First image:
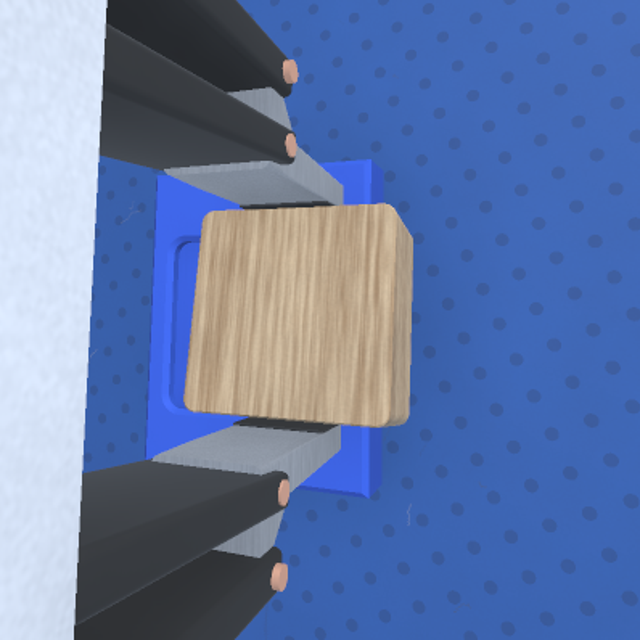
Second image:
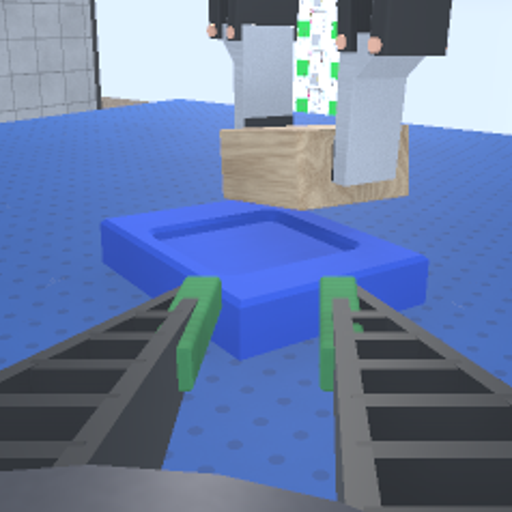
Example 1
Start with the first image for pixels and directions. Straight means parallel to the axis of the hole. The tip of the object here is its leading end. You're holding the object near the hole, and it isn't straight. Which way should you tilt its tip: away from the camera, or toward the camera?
toward
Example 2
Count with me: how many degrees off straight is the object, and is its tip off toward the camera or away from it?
1.8 degrees, away from the camera.
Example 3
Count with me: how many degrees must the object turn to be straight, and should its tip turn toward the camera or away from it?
1.8 degrees, toward the camera.
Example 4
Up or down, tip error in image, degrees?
Down 7.9°
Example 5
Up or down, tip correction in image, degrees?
Up 7.9°
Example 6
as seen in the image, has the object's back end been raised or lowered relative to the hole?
it's been raised.
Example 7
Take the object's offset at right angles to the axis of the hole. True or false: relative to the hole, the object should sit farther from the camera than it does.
True
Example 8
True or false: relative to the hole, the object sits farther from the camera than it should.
False
